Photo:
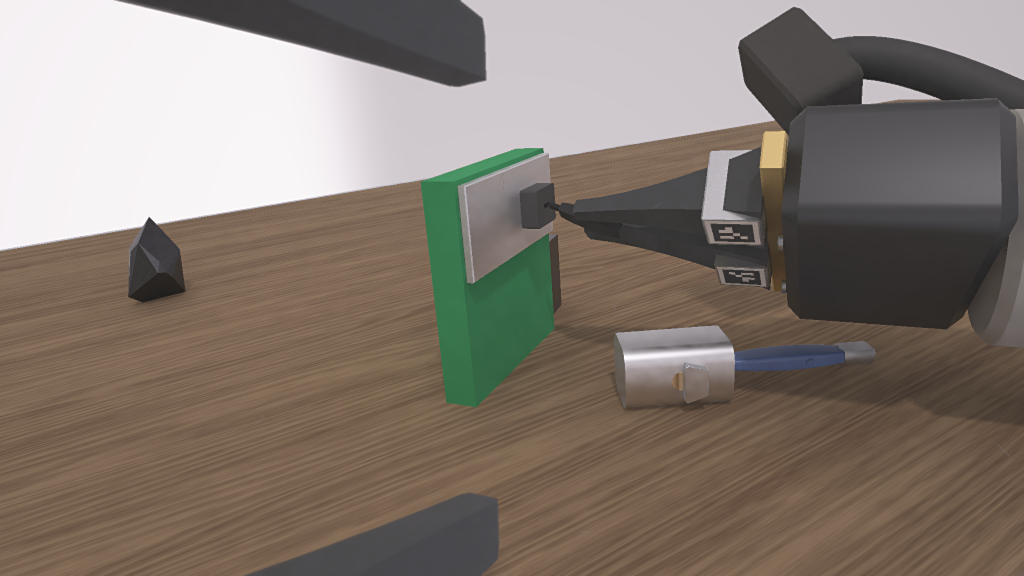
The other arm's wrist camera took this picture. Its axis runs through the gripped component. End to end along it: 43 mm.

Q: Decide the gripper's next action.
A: Swing the gripped component's rear end 18° up in the image, pivoting on its leading end. Turn it 41° counterclockwise, as seen from its rear end. Move the gripped component 4.4 mm away from the camera. Then push it straight in.
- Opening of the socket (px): (546, 205)
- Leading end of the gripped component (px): (550, 205)
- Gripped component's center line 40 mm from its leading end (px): (651, 242)
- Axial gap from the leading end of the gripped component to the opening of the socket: 3.2 mm
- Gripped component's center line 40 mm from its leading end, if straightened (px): (658, 207)
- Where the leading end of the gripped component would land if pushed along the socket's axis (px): (542, 205)
